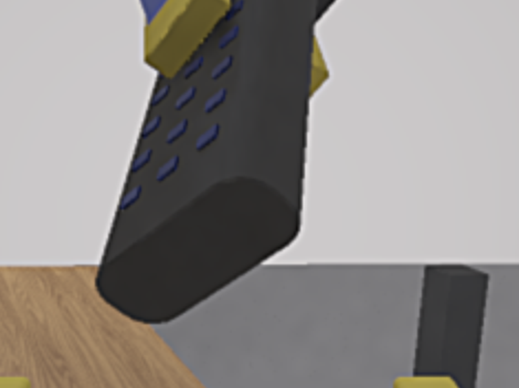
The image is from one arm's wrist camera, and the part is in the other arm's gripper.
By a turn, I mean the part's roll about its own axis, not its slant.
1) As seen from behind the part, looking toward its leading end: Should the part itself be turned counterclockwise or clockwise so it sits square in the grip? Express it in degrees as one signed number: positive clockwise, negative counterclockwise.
6.2
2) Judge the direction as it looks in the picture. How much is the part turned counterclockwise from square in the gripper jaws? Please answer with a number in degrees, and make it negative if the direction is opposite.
-6.2
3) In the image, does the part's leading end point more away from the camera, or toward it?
toward
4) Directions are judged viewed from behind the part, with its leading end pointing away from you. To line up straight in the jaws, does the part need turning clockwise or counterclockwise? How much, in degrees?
6.2° clockwise
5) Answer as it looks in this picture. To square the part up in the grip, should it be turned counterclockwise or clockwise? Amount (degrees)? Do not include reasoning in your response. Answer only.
6.2° counterclockwise
